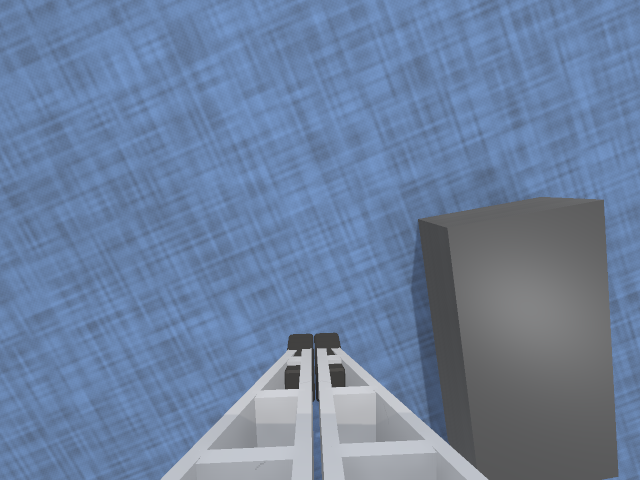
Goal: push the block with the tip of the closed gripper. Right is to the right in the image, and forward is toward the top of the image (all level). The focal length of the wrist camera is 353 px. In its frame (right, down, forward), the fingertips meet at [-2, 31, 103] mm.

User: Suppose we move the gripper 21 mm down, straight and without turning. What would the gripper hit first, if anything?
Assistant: The table

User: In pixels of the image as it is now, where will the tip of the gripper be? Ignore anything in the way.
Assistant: [313, 319]

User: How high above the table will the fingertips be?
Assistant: -7 mm

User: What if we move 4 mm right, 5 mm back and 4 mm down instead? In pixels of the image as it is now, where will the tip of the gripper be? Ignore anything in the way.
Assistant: [327, 354]

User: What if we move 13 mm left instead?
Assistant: [269, 347]

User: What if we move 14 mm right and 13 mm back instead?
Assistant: [360, 386]
